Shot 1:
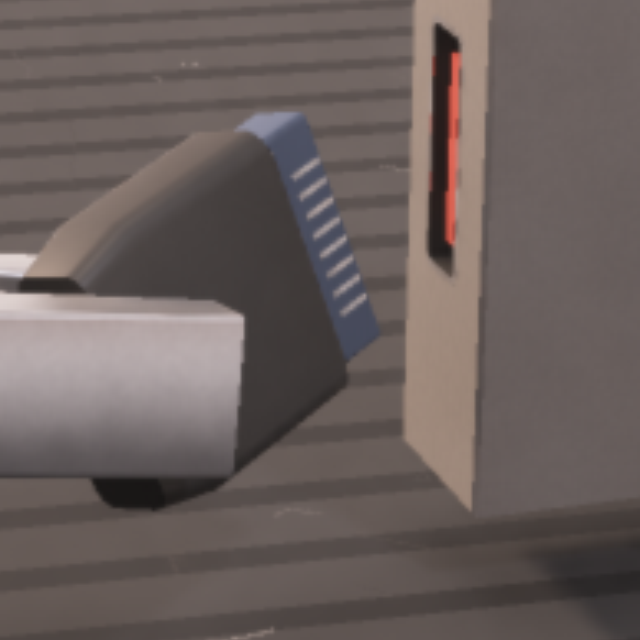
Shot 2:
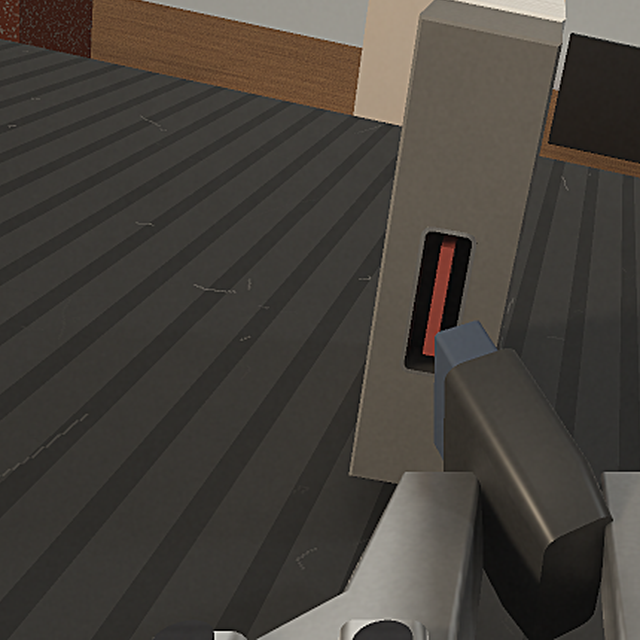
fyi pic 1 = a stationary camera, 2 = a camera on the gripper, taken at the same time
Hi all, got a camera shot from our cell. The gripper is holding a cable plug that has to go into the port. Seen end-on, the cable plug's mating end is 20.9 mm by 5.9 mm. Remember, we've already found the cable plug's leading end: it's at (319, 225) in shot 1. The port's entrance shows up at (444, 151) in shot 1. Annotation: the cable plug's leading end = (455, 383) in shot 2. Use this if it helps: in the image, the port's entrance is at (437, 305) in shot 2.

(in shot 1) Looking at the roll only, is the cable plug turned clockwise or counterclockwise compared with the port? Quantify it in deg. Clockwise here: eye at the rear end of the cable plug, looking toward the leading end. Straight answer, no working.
Counterclockwise, 11°
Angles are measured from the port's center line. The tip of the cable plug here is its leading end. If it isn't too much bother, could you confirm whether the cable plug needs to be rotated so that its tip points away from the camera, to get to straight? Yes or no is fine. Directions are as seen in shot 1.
No
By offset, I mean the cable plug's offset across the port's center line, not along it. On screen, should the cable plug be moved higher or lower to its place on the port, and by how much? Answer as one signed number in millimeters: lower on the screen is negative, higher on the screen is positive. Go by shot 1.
+5.2 mm
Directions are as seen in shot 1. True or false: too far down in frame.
True
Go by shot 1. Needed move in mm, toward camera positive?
-2.9 mm
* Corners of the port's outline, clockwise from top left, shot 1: (434, 19), (461, 40), (453, 280), (427, 256)
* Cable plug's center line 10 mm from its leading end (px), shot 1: (246, 280)
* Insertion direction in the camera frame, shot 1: [0.93, -0.14, 0.33]
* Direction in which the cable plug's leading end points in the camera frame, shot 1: [0.58, -0.53, 0.62]
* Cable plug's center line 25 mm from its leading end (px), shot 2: (549, 547)
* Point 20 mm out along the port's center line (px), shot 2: (415, 380)
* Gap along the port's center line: 1.28 cm
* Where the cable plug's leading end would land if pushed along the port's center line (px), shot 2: (465, 335)
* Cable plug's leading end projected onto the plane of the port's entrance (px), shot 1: (461, 211)
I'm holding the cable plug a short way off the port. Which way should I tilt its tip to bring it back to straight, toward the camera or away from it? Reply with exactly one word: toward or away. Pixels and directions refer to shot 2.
away
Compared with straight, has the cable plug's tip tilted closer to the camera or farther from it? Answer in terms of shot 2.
Closer to the camera.
